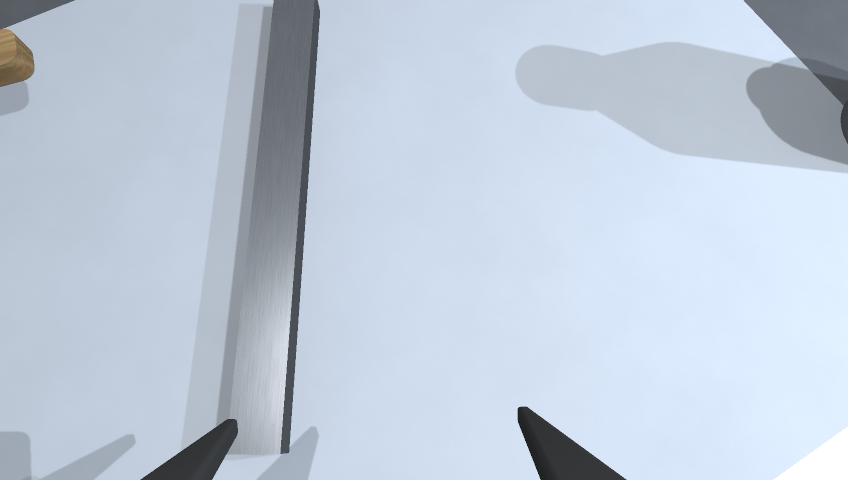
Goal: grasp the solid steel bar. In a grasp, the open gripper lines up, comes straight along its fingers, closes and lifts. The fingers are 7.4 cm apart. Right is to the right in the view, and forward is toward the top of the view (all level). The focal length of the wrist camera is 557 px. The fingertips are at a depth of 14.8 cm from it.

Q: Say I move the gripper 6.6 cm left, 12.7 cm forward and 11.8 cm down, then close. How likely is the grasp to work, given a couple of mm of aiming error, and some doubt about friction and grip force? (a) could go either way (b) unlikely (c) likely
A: c
